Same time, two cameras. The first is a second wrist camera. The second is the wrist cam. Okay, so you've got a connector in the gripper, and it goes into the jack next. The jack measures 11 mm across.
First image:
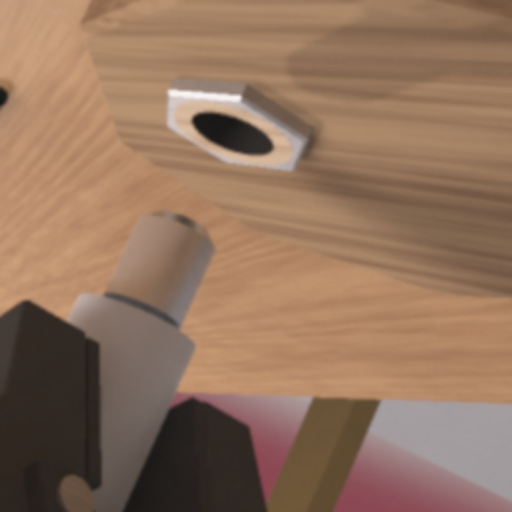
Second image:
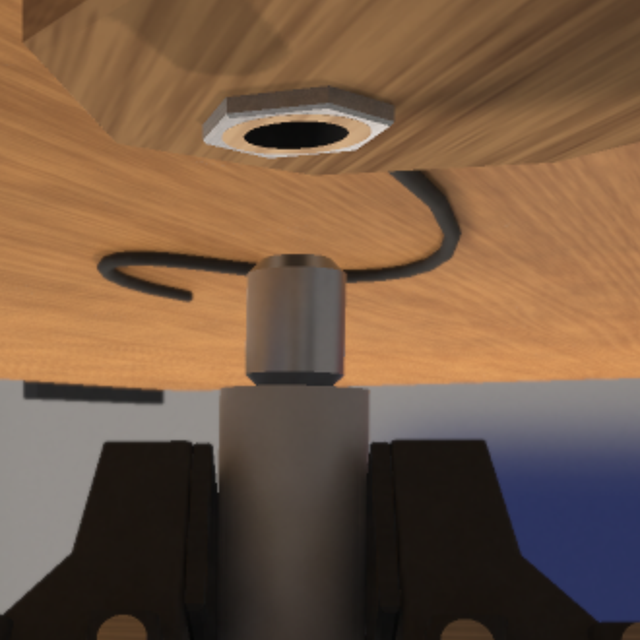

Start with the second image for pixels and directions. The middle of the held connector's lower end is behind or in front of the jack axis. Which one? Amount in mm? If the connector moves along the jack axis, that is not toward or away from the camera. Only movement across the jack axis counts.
2 mm behind
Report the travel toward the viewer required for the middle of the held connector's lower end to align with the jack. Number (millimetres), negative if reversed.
2
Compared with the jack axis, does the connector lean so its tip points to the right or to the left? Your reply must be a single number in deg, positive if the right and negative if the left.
1
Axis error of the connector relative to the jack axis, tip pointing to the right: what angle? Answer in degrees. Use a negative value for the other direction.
1
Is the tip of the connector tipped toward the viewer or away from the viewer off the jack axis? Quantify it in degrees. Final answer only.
1 degree away
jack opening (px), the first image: [232, 134]
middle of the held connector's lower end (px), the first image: [181, 224]
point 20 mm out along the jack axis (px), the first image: [168, 276]
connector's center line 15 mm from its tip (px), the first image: [132, 330]
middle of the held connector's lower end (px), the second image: [296, 259]
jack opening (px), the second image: [295, 135]
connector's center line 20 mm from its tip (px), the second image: [293, 445]
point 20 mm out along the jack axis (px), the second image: [296, 324]
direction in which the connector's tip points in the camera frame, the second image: [0.02, -1.00, -0.01]
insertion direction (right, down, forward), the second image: [-0.01, -1.00, -0.03]
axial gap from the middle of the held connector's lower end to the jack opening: 13 mm
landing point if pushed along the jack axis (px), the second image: [296, 140]
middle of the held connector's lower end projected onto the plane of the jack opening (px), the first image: [221, 135]
